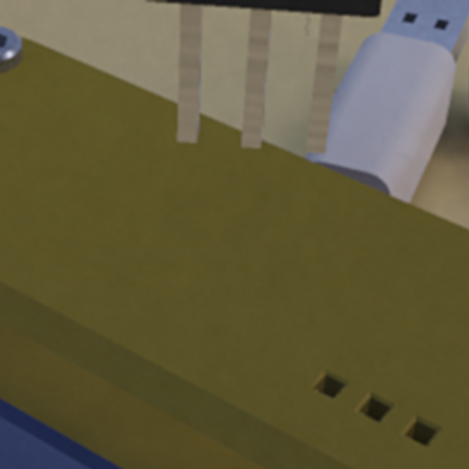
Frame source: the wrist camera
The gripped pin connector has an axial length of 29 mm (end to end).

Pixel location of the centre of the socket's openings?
[374, 407]
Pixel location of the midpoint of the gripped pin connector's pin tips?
[251, 141]
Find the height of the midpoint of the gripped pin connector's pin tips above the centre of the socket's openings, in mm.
21.0 mm
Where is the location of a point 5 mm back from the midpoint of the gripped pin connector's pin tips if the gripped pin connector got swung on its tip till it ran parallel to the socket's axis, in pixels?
[255, 62]
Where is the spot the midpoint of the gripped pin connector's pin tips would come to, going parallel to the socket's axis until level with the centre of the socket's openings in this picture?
[240, 395]
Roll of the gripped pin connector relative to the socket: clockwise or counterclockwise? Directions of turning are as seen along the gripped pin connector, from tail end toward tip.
counterclockwise
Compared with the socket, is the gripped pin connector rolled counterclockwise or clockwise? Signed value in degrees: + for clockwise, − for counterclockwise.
-28
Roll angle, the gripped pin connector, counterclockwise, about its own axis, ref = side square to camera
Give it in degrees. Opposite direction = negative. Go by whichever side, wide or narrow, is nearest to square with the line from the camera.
-3
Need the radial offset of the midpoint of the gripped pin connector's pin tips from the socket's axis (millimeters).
8.9 mm
